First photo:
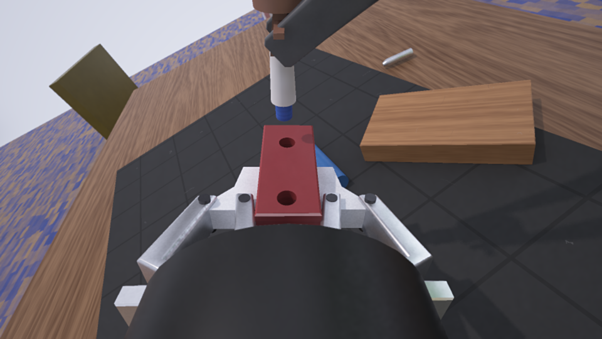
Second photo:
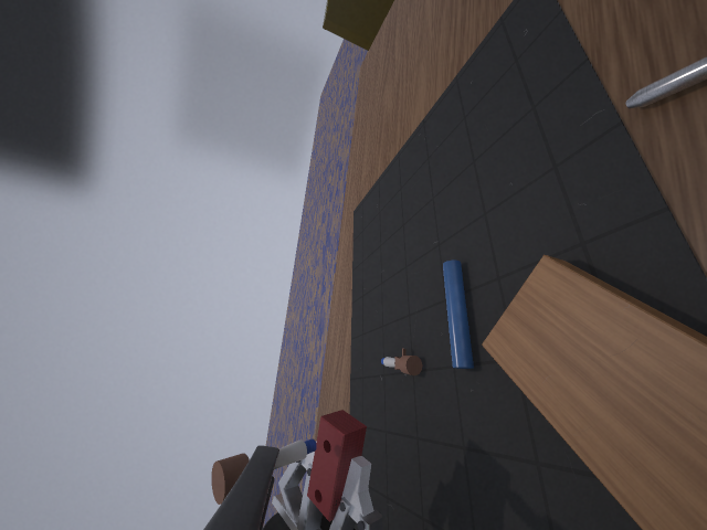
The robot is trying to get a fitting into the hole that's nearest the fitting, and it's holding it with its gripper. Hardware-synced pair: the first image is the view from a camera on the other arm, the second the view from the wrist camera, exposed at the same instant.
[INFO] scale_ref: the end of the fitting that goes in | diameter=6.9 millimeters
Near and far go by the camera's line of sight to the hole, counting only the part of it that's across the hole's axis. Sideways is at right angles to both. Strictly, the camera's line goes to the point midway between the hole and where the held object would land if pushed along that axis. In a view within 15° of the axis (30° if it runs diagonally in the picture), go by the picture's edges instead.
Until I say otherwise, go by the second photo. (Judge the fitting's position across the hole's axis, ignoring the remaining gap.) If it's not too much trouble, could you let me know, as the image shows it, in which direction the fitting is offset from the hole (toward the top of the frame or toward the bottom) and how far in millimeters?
Toward the top of the frame, 4 mm

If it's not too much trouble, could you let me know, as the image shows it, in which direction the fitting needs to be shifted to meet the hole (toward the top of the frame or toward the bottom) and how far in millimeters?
Toward the bottom of the frame, 4 mm

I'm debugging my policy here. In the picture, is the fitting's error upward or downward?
Upward

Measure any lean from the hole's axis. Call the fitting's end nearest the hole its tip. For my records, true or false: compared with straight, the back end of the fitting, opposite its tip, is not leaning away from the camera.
False

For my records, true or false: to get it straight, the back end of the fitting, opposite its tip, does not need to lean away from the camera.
True

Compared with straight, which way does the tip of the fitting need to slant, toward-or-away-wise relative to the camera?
Away from the camera
